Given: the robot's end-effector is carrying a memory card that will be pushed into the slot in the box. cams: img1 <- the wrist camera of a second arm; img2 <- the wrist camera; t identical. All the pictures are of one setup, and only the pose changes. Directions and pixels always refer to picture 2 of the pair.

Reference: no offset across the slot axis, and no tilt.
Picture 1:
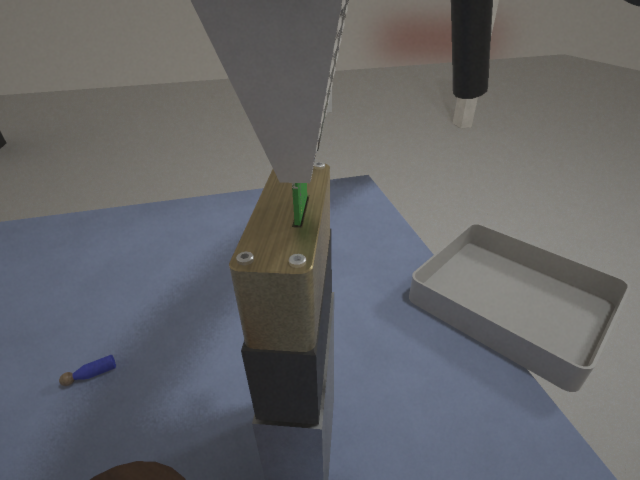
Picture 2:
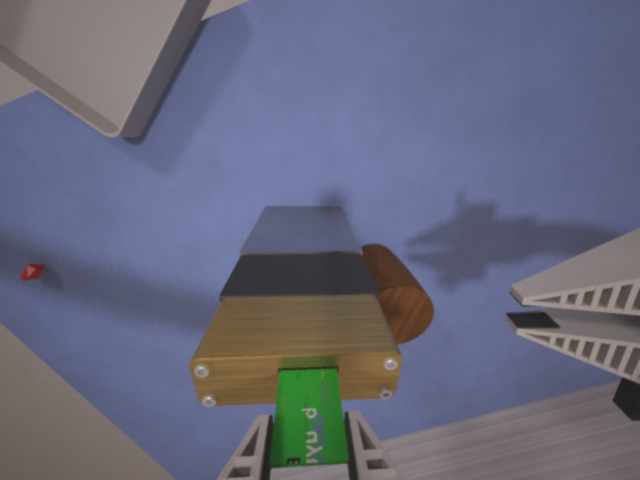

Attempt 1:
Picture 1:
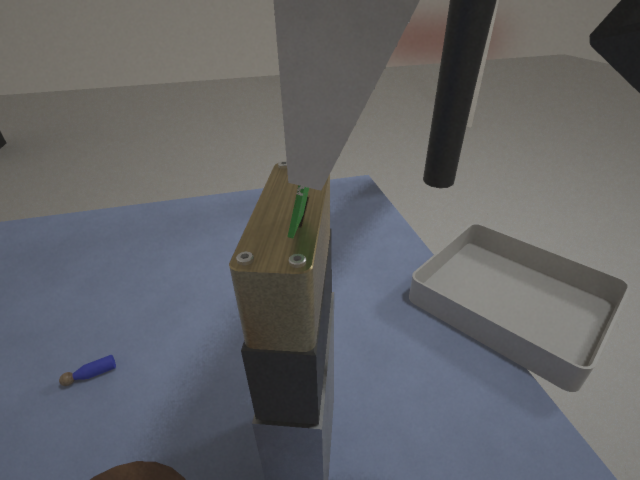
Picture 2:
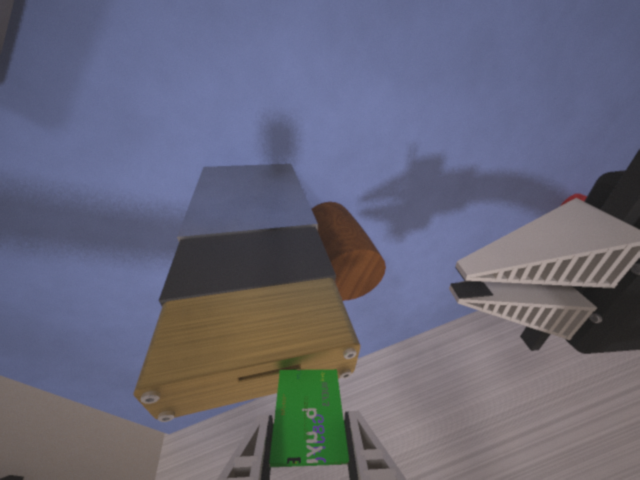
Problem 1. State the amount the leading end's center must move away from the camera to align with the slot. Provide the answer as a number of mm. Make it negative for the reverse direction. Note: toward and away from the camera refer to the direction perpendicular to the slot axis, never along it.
-0.5
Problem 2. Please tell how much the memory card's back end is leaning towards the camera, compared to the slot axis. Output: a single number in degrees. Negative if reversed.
14
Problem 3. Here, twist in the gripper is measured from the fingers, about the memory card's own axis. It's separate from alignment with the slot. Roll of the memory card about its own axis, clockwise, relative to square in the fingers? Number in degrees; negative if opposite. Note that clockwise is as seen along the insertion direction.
2
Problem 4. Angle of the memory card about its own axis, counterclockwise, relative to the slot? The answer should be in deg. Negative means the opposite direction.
-2
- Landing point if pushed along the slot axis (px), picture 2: (307, 364)
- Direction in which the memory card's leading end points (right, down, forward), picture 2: [-0.05, -0.39, 0.92]
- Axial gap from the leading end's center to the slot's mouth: 2.7 mm

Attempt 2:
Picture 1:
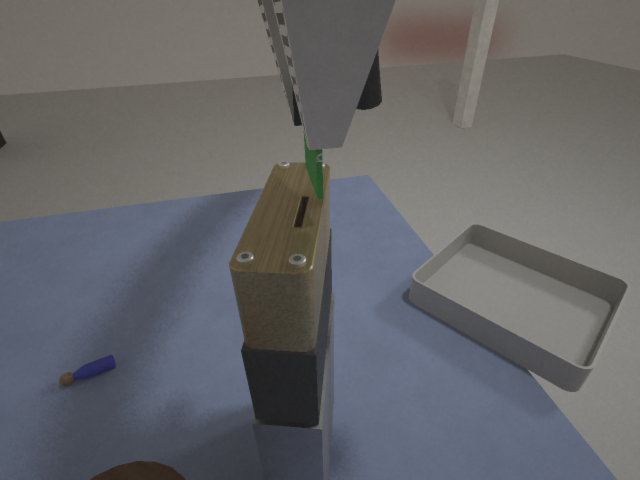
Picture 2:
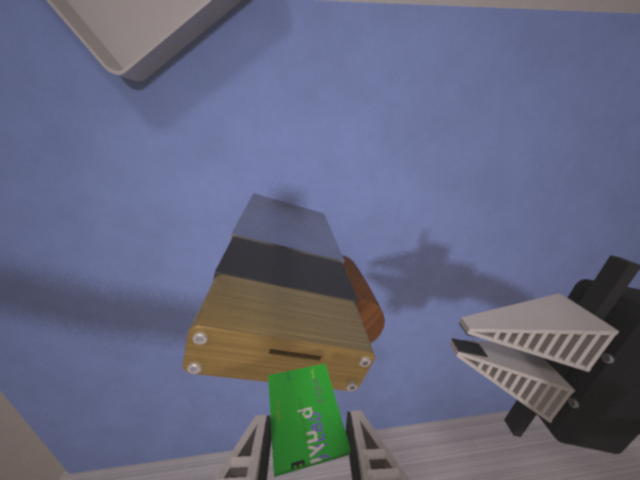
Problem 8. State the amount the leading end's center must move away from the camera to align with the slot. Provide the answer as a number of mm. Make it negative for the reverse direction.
5.6
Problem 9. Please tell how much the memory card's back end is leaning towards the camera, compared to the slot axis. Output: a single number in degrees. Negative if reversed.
-2
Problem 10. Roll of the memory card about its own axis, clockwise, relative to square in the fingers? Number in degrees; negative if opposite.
0
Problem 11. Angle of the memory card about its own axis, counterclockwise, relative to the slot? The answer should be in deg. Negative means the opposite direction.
18
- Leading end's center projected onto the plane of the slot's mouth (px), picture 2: (296, 346)
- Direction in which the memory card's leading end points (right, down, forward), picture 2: [-0.24, -0.43, 0.87]
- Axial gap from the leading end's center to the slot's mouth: 12.3 mm
